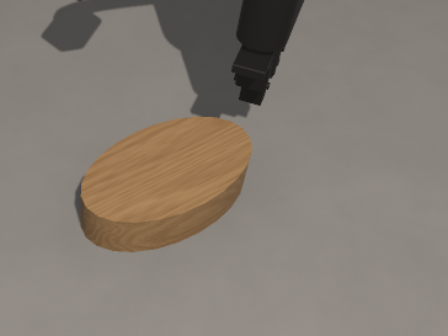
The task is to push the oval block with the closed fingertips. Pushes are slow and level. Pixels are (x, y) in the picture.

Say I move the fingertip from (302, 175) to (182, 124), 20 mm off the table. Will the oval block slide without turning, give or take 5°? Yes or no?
No

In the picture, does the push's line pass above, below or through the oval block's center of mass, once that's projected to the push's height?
Above it

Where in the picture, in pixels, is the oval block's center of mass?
(166, 181)
